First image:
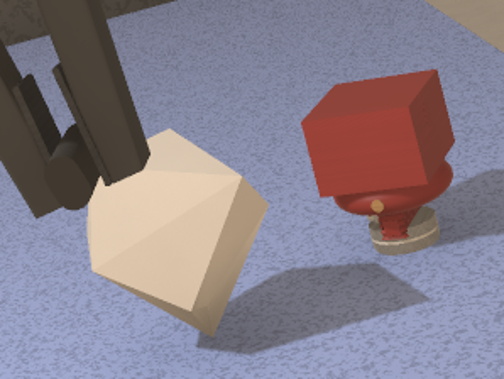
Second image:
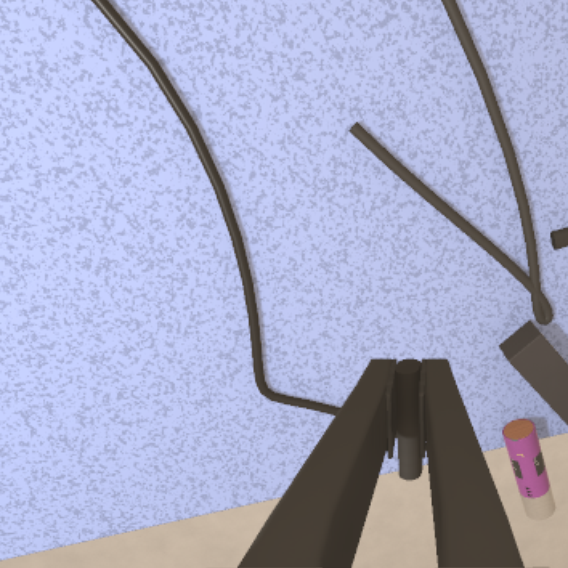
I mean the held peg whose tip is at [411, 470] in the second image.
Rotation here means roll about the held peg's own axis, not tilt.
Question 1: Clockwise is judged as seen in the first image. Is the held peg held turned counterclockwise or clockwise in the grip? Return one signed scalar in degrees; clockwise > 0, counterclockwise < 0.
-8
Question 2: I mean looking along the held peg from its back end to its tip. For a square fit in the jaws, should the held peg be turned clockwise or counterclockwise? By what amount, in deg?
Counterclockwise, 8 deg
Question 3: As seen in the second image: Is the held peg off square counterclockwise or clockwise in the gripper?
Clockwise
